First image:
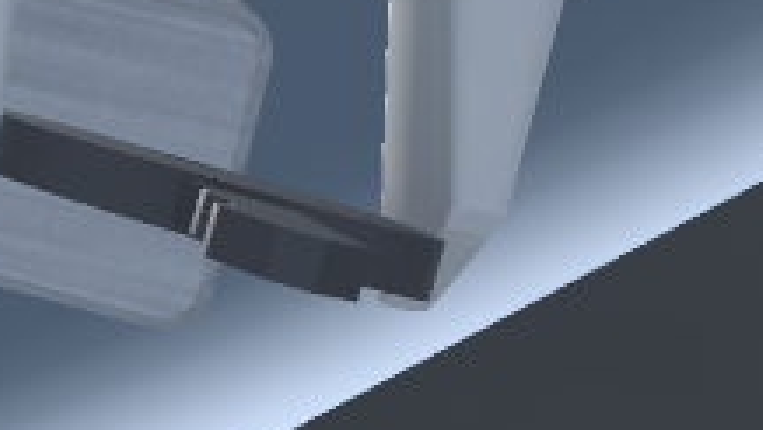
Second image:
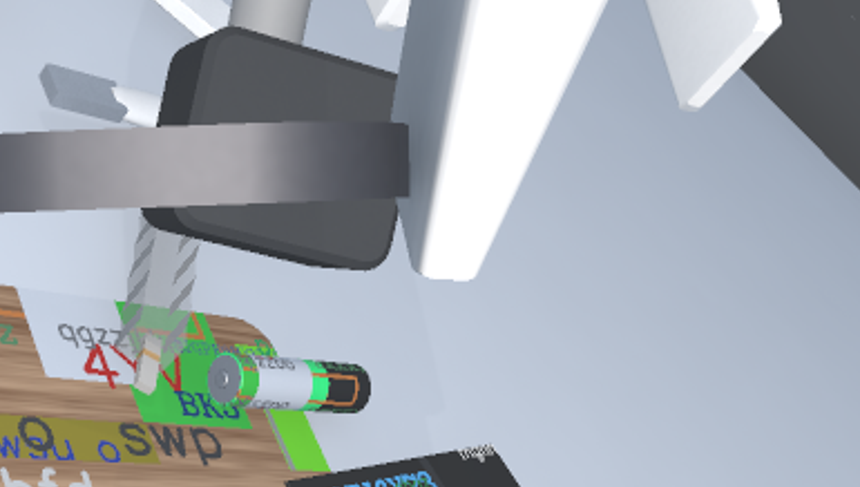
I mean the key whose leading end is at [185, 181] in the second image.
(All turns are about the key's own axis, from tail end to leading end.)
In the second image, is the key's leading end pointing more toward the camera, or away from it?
away
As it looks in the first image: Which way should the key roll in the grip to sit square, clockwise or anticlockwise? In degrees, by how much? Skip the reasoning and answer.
4.5° anticlockwise
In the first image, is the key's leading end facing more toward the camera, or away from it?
toward
